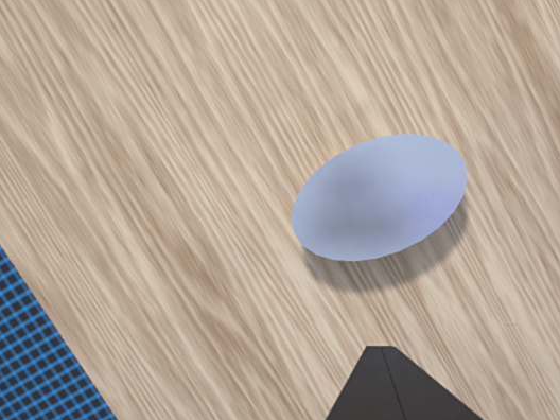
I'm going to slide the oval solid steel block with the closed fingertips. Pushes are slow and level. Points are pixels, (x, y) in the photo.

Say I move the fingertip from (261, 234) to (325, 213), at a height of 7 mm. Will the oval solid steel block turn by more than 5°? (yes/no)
no
